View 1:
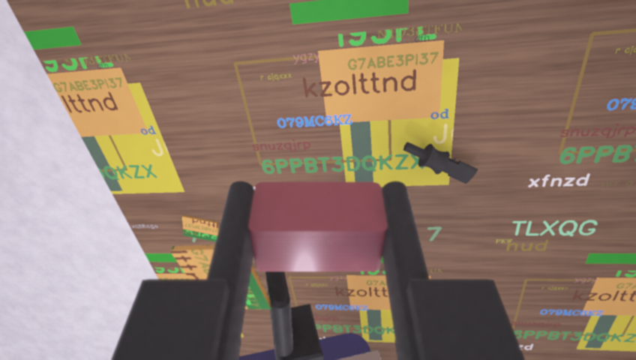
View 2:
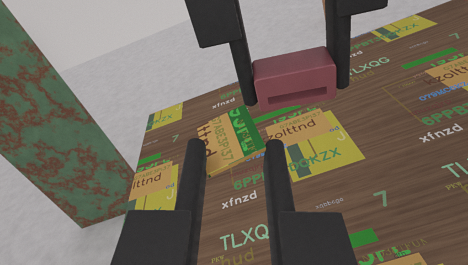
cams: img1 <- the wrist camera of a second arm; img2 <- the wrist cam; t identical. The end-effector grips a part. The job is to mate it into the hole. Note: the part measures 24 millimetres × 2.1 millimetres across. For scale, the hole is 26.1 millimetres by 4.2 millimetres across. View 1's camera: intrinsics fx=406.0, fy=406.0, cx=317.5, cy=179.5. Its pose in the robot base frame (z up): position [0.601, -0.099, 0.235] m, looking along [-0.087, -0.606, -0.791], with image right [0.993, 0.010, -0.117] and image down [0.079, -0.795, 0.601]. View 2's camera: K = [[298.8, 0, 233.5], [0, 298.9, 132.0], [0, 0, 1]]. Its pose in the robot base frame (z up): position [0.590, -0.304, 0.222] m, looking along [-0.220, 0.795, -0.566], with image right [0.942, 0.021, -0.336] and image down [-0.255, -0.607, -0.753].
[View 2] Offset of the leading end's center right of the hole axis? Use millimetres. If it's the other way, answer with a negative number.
-34.8
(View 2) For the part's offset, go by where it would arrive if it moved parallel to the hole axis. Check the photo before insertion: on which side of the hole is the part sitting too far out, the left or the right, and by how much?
The left, 34.8 mm
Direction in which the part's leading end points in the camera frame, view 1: [-0.23, -0.76, -0.61]
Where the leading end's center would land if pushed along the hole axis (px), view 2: x=221, y=110
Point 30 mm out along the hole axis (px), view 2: x=310, y=142
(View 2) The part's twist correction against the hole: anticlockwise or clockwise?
The twist correction is clockwise.
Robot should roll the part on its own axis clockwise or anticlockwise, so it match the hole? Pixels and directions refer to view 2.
clockwise
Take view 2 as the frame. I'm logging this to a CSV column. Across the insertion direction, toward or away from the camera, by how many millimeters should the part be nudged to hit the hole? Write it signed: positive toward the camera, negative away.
3.1
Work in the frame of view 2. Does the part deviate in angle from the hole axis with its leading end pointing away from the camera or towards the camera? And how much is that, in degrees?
4.9° away
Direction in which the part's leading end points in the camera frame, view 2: [-0.22, -0.56, 0.80]
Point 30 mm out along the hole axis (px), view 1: x=318, y=293
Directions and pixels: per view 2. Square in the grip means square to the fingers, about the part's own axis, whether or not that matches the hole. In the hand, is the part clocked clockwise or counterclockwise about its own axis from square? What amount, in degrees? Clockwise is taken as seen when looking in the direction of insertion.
23.0° counterclockwise
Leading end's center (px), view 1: x=205, y=247
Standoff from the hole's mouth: 4.8 mm
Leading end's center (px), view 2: x=221, y=117
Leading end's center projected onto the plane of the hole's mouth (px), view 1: x=201, y=236
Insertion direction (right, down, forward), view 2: [-0.01, -0.67, 0.74]
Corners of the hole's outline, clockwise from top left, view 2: x=267, y=97, x=326, y=86, x=326, y=94, x=268, y=104
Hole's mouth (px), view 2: x=297, y=95
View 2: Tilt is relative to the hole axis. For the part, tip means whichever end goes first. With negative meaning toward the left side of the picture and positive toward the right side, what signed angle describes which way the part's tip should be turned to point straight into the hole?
+12.9°
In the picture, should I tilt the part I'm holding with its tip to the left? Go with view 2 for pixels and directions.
No
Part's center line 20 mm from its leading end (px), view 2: x=230, y=143
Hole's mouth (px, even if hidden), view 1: x=318, y=237
